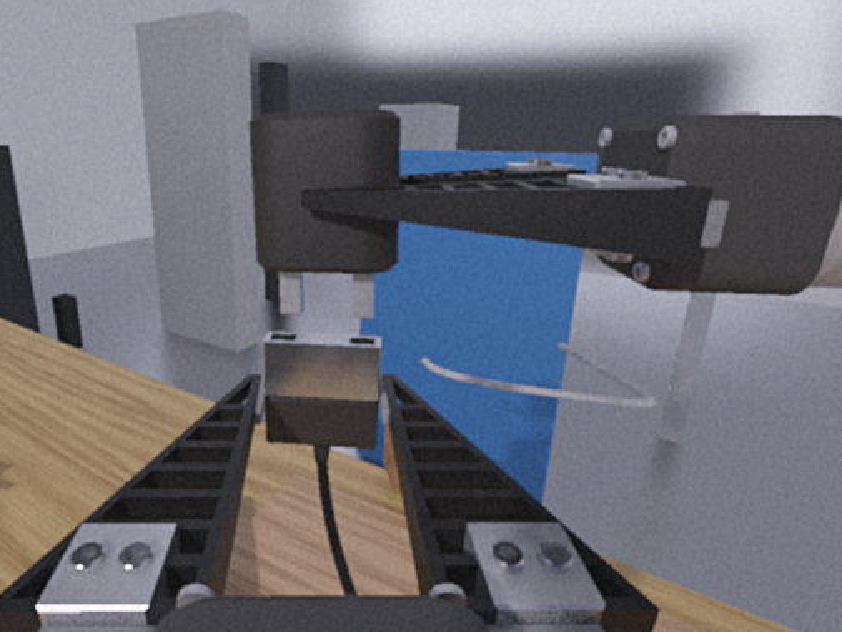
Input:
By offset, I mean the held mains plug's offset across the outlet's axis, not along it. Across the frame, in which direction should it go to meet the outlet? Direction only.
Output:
left
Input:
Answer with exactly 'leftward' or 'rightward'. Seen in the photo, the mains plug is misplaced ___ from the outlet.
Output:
rightward
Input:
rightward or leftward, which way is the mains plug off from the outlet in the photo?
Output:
rightward
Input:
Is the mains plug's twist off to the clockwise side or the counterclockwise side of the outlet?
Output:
clockwise
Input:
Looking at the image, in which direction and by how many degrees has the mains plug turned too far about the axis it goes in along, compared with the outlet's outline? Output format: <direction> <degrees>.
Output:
clockwise 5
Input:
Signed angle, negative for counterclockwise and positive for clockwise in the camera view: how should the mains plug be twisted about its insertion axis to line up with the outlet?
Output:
-5°
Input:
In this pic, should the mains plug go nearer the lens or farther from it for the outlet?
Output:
Nearer
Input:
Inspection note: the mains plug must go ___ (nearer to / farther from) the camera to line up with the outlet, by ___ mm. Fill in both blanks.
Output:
Nearer to, 15.5 mm
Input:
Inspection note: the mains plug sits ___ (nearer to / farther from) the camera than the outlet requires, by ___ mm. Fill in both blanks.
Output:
Farther from, 15.5 mm
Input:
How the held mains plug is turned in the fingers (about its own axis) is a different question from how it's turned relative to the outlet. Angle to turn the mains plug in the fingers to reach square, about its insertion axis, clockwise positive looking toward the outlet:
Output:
-5°
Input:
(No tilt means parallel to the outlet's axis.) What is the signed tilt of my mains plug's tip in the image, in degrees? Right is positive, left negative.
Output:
2°
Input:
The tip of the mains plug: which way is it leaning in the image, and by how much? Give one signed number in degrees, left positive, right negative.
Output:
-2°
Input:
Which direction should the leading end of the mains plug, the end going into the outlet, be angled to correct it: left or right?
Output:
left
